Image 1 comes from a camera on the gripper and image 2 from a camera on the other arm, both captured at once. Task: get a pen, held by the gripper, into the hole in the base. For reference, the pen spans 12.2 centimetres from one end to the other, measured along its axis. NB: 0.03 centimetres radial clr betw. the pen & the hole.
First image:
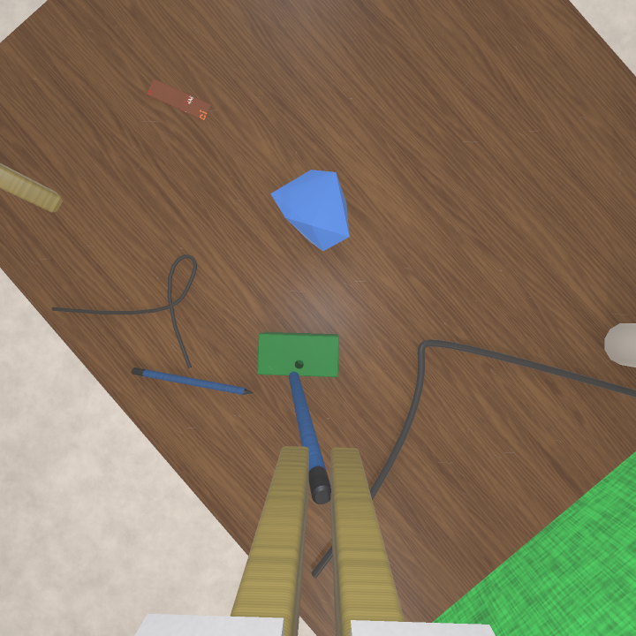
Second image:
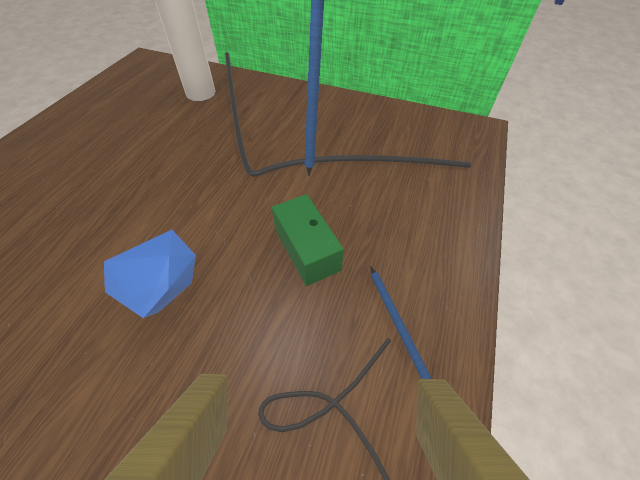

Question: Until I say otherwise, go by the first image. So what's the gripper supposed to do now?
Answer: Swing the pen's tail end 10° left and 10° up in the image, pivoting on its leading end. Move the pen 3.4 mm down in the image. Then slide it straight in.

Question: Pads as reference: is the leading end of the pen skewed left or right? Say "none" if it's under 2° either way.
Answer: left
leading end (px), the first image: (292, 372)
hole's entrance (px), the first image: (299, 364)
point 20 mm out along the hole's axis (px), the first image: (297, 368)
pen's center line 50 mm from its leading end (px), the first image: (300, 402)
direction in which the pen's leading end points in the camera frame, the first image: [-0.16, -0.17, 0.97]
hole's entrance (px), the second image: (313, 222)
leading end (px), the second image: (308, 176)
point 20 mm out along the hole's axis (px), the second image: (313, 207)
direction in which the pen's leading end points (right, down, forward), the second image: [-0.07, 0.76, 0.64]
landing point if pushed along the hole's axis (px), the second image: (310, 224)
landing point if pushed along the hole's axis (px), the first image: (298, 360)

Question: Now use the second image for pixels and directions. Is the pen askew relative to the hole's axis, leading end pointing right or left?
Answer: left

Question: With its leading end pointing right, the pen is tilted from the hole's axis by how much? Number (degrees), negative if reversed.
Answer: -4
